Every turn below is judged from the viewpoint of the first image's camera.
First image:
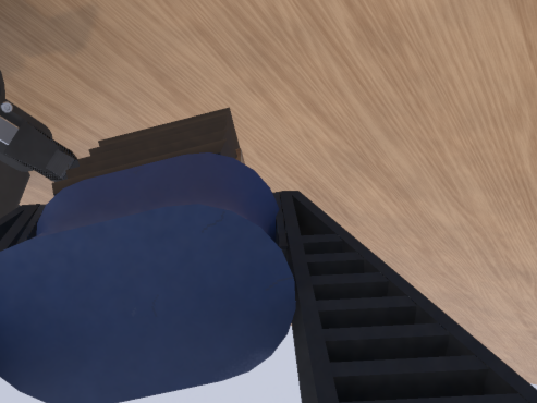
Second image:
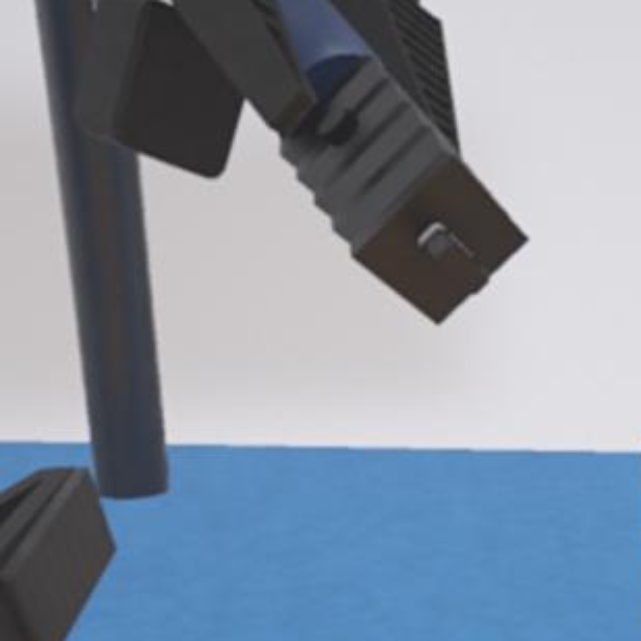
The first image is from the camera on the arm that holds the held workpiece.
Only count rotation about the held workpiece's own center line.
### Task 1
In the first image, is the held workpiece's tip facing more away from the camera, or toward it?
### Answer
Away

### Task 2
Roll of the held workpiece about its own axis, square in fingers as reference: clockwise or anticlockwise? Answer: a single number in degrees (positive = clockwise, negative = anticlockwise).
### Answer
-11

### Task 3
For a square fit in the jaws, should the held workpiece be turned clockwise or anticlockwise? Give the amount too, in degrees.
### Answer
11° clockwise
